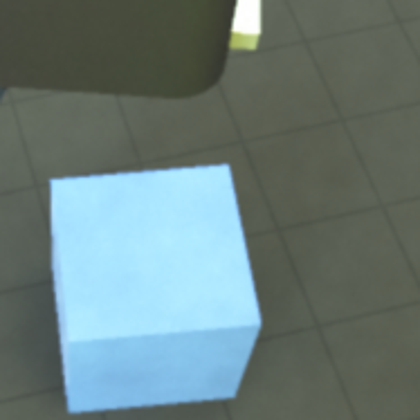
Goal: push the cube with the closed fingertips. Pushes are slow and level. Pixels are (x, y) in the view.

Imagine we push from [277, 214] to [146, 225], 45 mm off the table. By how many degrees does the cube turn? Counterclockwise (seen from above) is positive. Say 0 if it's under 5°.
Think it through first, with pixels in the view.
In the view, it goes mostly left.
The center of mass is at [145, 292]. Projected to the push's height, it's at [148, 271].
The push's line passes above the center of mass.
Pushing left, above the center of mass, turns it counterclockwise.
Answer: 35
